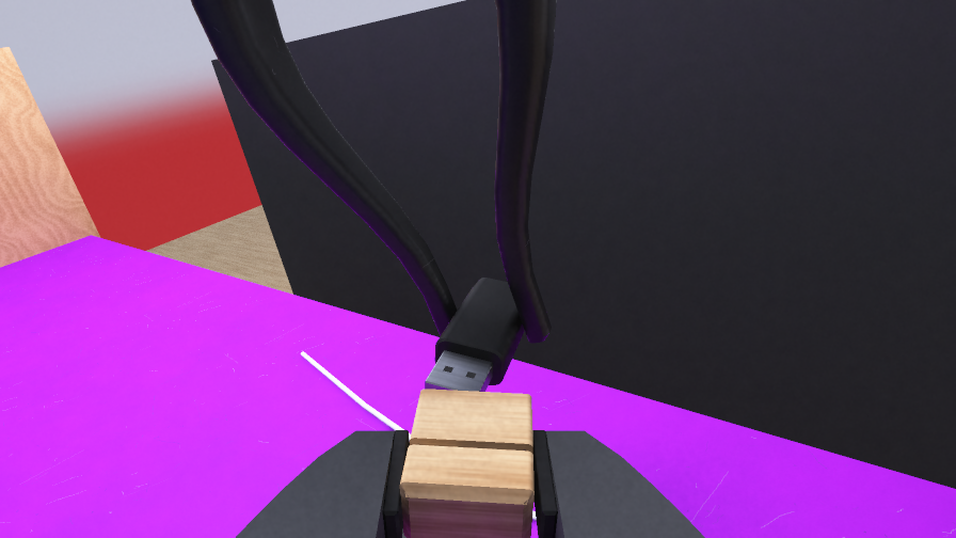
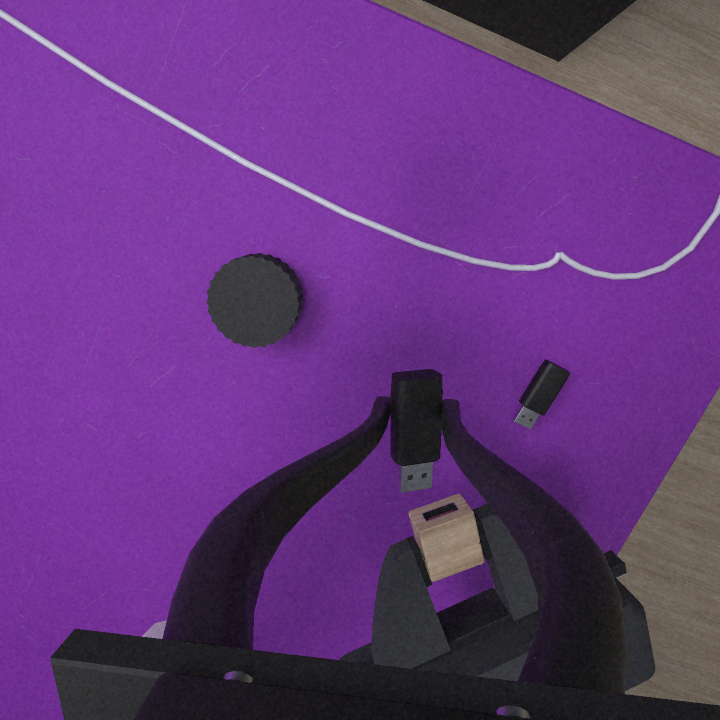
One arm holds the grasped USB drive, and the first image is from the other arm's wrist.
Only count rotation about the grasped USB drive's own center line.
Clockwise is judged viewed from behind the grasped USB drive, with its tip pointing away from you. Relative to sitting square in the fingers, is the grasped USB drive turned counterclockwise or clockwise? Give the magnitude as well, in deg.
Counterclockwise, 24°

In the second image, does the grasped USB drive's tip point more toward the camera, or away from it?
Away
